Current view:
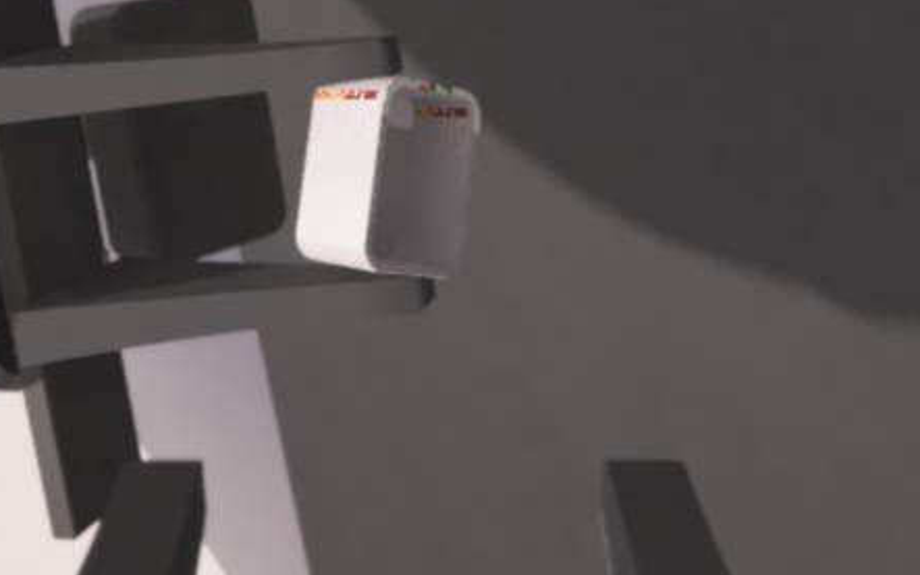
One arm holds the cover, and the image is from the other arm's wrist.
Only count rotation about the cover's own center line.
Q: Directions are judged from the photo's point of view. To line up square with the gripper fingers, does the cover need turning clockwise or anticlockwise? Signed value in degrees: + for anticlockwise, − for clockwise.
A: 20
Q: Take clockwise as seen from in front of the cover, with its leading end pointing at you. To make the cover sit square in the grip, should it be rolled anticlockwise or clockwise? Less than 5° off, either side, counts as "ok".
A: anticlockwise
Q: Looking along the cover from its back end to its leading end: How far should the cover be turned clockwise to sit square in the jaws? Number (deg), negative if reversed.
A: 20
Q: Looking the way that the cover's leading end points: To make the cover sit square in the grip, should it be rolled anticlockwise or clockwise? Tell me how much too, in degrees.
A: clockwise, 20°
